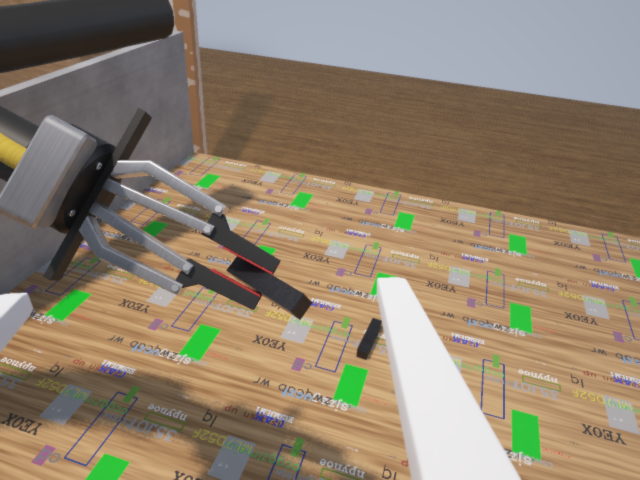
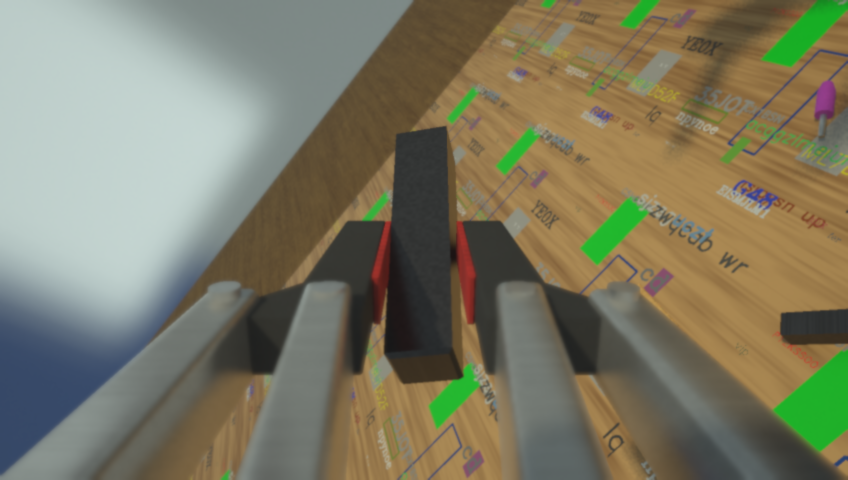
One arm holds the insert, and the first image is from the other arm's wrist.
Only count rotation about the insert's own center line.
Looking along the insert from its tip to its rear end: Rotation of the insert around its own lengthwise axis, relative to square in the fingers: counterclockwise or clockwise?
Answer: clockwise
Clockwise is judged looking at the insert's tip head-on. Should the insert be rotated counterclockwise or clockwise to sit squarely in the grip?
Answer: counterclockwise
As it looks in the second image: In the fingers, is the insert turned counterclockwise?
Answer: yes
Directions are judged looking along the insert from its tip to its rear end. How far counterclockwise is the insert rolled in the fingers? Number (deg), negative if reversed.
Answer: -12
